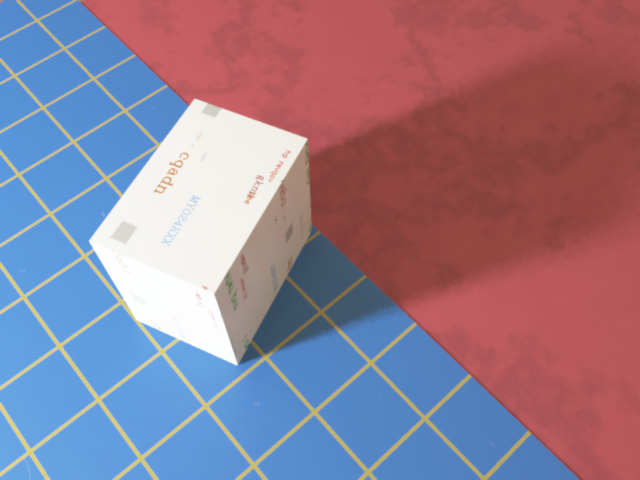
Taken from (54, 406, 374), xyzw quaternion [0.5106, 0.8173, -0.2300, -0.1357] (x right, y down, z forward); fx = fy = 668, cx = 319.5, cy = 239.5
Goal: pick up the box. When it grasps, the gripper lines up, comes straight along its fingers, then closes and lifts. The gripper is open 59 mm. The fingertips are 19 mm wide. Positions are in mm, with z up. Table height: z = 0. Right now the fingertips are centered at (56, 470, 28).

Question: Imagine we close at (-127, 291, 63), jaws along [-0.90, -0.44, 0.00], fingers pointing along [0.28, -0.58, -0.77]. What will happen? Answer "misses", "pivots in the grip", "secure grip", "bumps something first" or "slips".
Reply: slips
